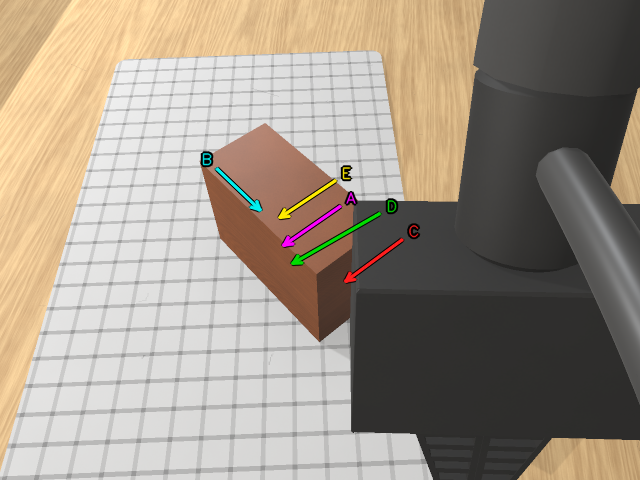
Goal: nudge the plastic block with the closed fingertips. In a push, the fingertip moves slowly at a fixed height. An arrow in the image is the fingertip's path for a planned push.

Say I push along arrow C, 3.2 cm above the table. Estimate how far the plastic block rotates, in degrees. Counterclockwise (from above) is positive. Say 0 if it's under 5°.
-20

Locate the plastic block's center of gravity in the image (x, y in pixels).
(292, 231)
